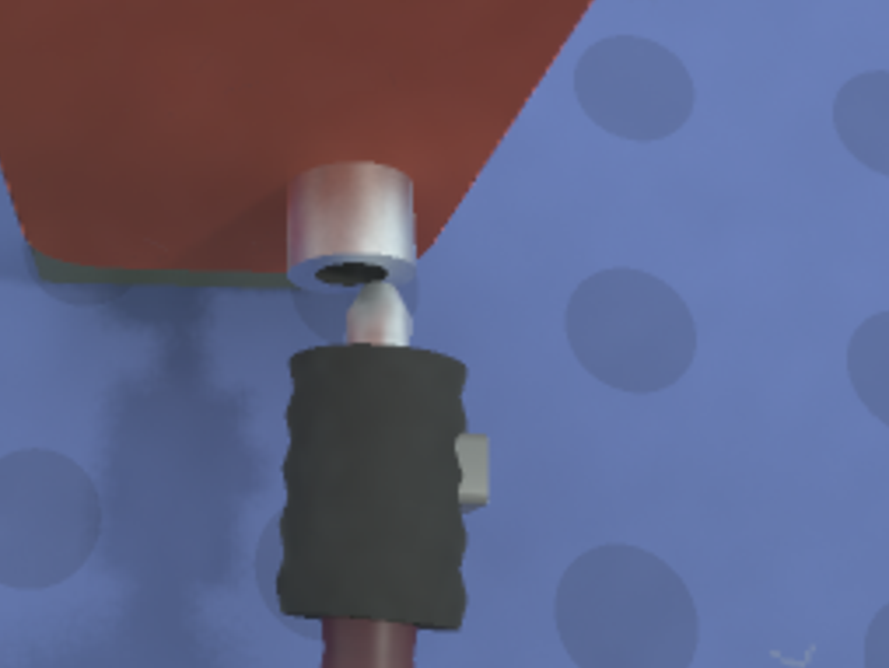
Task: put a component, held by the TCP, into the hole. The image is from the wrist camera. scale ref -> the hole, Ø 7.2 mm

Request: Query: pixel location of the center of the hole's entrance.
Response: (351, 274)
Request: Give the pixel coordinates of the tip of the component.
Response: (379, 287)
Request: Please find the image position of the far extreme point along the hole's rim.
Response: (352, 285)
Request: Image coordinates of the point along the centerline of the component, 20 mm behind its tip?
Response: (373, 478)
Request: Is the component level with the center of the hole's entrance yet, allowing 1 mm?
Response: yes
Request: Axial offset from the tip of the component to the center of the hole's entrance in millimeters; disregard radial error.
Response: 1 mm
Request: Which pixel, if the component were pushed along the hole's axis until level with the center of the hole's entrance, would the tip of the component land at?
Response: (379, 282)
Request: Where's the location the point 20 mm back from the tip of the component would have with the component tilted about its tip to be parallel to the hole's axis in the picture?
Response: (387, 479)
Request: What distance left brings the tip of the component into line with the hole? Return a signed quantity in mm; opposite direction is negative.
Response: 3
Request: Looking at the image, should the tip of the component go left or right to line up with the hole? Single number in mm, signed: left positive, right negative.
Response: 3
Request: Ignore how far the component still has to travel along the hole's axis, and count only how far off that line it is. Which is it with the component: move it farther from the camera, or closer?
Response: Move it closer to the camera, 3 mm.
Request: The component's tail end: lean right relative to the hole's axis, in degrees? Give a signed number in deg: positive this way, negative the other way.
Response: -3.8
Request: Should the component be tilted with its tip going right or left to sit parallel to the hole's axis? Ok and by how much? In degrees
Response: 3.8° left
